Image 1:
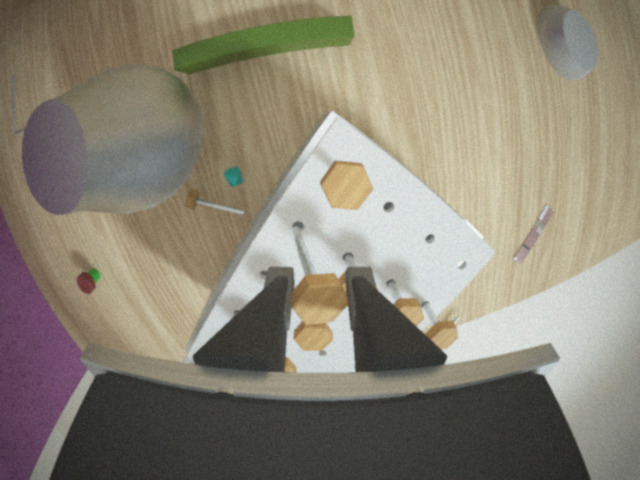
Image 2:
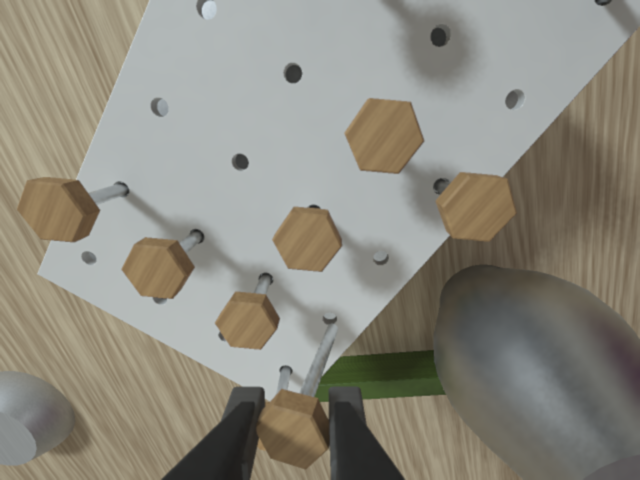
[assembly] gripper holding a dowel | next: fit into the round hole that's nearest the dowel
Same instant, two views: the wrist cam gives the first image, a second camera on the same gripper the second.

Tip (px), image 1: x=295, y=230
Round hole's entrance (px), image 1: x=298, y=226
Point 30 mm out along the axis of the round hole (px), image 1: x=295, y=258
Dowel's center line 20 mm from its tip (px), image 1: x=303, y=254
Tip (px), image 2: x=332, y=328
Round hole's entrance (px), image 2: x=329, y=318
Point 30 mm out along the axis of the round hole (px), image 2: x=328, y=377
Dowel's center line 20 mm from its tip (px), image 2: x=319, y=361
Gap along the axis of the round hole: 5.1 mm
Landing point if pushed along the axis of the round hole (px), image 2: x=332, y=320
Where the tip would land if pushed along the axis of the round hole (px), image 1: x=295, y=225
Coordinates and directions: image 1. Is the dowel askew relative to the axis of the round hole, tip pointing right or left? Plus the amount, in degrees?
12° left
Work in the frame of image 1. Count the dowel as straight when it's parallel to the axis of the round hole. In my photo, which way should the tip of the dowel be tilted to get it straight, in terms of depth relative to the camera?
Away from the camera
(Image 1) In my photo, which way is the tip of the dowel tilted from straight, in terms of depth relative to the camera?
Toward the camera
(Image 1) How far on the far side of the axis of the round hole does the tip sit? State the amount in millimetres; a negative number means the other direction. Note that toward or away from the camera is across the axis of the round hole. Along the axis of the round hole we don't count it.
-0.3
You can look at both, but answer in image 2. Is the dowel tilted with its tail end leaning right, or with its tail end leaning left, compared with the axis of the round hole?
Left
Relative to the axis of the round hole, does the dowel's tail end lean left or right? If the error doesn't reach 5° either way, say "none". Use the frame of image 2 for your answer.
Left
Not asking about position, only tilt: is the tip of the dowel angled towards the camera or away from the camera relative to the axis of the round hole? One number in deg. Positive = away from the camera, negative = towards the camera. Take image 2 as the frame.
5
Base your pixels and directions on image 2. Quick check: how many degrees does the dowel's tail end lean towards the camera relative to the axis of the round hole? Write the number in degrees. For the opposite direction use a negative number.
5
